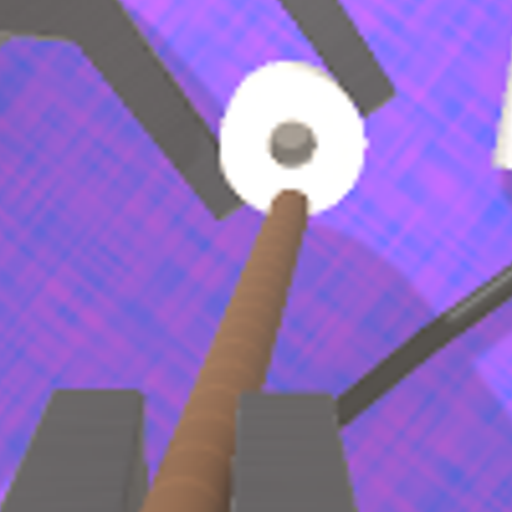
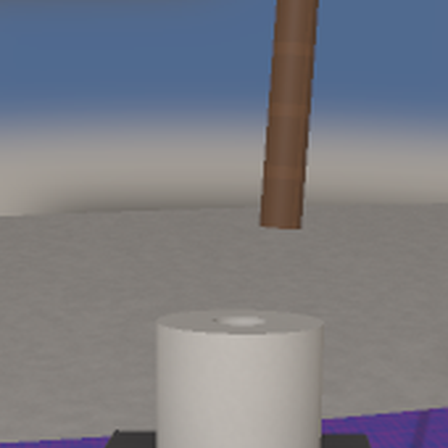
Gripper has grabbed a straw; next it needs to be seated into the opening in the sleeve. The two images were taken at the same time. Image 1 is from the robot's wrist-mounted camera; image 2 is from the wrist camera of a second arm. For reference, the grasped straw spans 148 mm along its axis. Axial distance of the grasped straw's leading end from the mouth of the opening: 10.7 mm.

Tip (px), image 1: (290, 208)
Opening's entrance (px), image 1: (292, 144)
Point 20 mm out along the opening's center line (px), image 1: (293, 159)
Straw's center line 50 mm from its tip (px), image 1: (265, 281)
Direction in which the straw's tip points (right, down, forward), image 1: [0.07, -0.09, 0.99]
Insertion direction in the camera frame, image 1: [0.02, -0.07, 1.00]
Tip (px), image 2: (280, 227)
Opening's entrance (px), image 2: (240, 320)
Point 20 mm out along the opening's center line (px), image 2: (242, 148)
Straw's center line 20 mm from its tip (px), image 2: (292, 64)
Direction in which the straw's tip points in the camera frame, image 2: [-0.08, 0.99, 0.13]
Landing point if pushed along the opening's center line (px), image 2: (278, 315)
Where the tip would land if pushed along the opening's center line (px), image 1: (290, 198)
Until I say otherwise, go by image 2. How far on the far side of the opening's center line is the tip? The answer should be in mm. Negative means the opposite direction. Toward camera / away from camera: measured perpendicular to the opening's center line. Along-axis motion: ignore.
+6
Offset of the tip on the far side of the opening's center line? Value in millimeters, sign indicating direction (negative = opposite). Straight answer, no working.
+6
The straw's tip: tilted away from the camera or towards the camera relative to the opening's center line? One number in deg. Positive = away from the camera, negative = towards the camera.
+1
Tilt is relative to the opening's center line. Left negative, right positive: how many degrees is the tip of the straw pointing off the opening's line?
-3°
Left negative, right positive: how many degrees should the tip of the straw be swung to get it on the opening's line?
3°
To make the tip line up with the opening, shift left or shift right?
Left
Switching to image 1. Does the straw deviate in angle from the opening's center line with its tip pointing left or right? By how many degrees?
Right, 3°
